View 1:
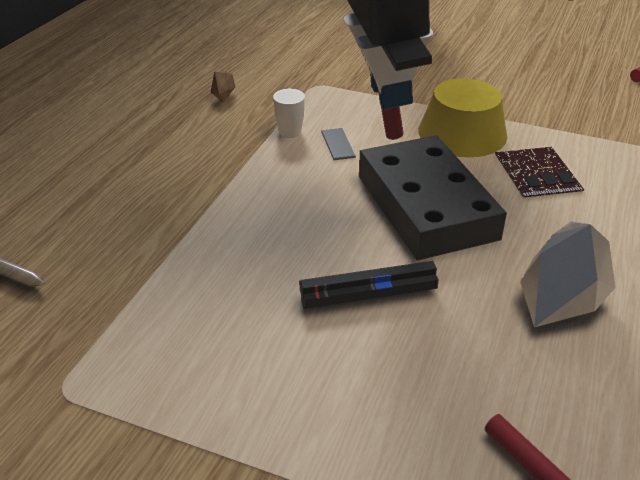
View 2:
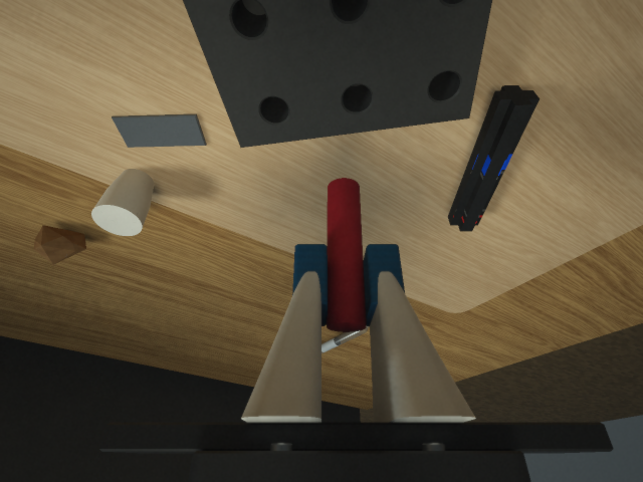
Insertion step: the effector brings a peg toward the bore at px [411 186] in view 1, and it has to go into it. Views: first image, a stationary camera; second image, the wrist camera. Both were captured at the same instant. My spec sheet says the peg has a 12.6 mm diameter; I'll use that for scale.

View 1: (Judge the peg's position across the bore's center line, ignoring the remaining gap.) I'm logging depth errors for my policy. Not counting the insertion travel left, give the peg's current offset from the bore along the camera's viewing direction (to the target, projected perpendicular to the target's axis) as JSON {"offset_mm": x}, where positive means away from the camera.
{"offset_mm": 2.2}
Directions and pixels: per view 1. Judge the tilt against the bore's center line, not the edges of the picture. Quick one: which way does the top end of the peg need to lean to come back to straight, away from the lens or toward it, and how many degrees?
Away from the lens, 3°
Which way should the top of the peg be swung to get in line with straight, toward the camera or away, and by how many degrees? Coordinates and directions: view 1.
Away from the camera, 3°
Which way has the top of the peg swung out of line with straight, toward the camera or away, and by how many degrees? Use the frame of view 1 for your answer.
Toward the camera, 3°
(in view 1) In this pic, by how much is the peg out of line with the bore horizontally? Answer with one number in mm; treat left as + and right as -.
+14.9 mm
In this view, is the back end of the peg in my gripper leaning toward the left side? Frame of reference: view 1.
Yes
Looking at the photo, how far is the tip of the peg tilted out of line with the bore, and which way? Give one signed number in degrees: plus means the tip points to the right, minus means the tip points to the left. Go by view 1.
11°
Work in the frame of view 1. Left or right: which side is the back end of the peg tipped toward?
Left
